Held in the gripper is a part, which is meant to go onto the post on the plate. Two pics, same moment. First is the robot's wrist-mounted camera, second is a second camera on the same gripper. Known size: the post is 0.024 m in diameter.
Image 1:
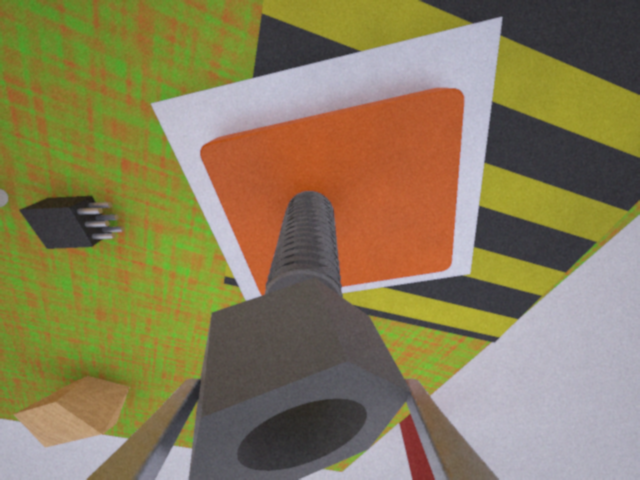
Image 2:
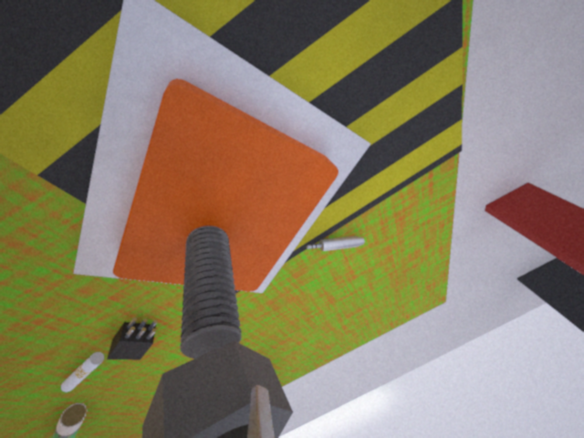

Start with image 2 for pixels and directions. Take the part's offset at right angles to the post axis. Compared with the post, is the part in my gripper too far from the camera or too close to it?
It's too far from the camera.
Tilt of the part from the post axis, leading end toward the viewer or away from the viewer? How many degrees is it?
Away, 13°
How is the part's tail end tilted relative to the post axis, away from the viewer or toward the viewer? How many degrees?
Toward, 13°
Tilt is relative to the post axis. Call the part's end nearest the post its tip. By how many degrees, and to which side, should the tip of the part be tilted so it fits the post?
9° to the right
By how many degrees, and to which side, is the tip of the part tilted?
9° to the left
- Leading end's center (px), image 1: [288, 345]
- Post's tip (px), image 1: [303, 302]
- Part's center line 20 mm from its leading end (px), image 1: [305, 435]
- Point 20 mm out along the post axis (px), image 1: [298, 365]
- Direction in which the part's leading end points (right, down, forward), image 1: [-0.27, -0.51, 0.82]
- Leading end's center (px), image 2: [212, 387]
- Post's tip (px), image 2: [212, 344]
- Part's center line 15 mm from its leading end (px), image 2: [221, 434]
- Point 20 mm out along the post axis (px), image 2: [214, 405]
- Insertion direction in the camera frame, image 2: [-0.29, -0.60, 0.74]
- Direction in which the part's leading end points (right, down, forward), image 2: [-0.46, -0.40, 0.79]
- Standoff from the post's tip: 13.7 mm
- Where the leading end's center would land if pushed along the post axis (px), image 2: [210, 349]
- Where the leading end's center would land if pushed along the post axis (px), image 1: [292, 305]
